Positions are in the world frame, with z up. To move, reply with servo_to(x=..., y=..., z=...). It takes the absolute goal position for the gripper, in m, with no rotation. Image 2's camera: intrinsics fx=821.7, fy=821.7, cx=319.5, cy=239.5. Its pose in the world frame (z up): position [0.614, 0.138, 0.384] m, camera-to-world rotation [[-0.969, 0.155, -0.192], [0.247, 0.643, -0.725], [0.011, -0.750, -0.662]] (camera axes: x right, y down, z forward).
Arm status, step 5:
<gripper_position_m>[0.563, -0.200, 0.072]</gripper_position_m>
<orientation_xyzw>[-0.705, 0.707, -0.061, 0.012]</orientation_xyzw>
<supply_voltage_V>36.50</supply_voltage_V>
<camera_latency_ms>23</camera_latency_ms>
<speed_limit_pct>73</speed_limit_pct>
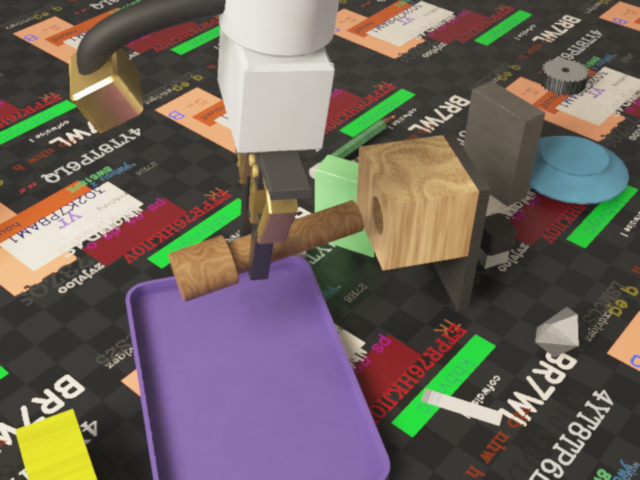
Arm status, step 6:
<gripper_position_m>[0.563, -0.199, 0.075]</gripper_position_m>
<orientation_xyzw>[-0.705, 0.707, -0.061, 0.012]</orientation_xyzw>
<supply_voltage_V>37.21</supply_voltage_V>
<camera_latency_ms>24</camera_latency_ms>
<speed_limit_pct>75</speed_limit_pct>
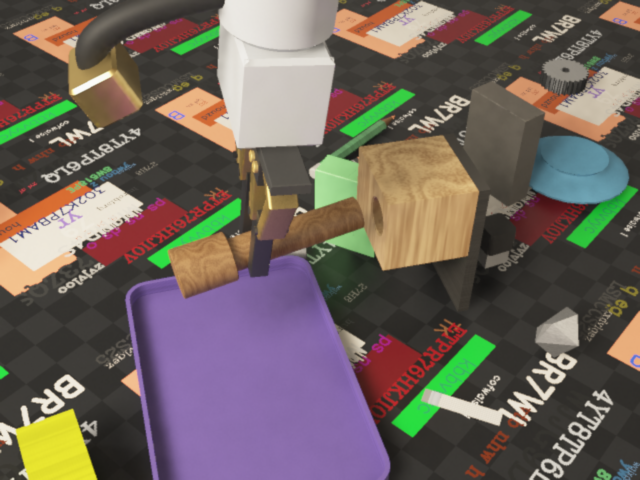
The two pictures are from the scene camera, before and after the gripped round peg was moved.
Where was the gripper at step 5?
[0.563, -0.200, 0.072]

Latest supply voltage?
37.21 V

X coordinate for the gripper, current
0.563
